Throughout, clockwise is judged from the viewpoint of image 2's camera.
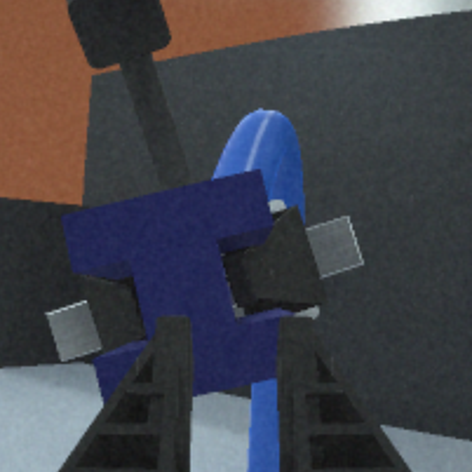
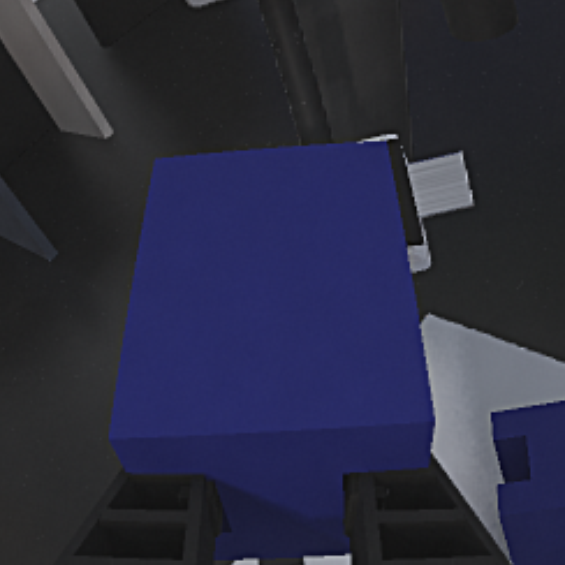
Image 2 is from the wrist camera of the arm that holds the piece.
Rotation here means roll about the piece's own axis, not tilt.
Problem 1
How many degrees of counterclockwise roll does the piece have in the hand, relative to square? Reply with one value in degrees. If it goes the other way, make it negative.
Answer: +5
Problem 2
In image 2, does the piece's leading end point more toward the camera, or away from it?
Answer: away
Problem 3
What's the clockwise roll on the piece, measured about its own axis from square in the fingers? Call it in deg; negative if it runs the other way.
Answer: -5
